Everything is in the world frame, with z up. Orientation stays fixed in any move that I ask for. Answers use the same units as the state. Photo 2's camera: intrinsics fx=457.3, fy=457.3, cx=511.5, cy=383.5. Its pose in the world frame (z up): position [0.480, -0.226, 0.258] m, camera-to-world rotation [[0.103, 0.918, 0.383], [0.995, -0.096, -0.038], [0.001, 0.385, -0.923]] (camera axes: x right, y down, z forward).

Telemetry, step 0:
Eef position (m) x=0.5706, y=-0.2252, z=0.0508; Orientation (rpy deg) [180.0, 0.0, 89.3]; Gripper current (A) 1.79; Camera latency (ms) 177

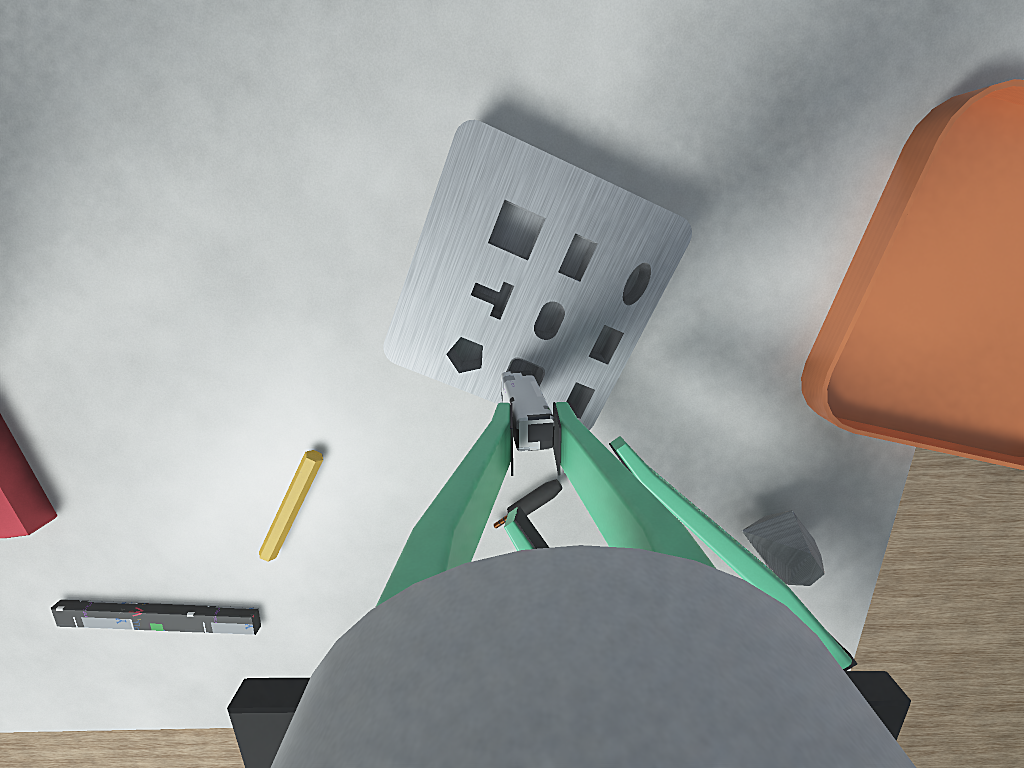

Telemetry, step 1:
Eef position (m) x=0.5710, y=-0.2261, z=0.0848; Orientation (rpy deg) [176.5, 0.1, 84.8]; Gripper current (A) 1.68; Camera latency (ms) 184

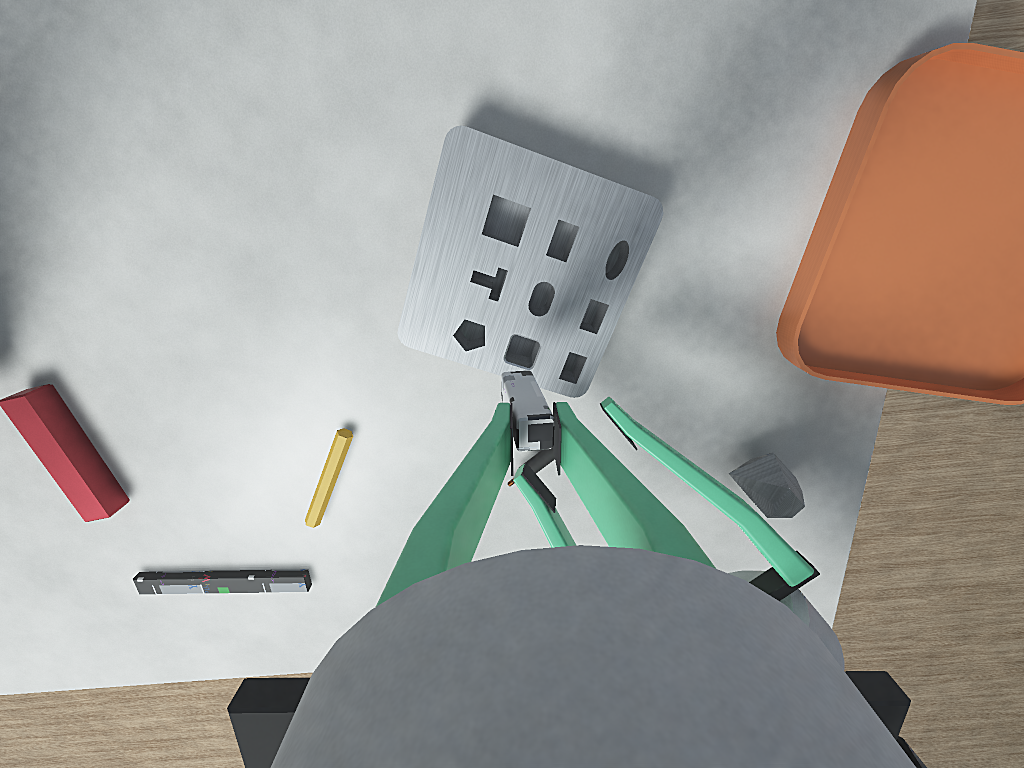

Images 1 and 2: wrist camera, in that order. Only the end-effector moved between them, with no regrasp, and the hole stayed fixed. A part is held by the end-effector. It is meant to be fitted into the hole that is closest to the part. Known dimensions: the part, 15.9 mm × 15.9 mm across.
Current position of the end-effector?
x=0.5710, y=-0.2261, z=0.0848
